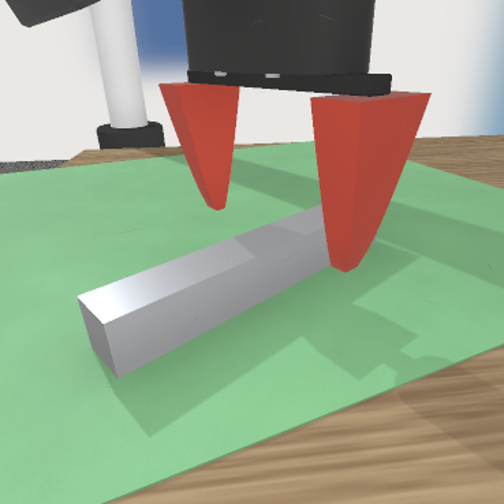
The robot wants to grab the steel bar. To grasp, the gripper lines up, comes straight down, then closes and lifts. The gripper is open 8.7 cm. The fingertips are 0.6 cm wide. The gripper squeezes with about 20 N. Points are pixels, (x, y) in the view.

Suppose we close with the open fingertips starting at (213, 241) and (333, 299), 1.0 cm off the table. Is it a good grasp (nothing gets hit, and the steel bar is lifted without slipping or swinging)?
Yes
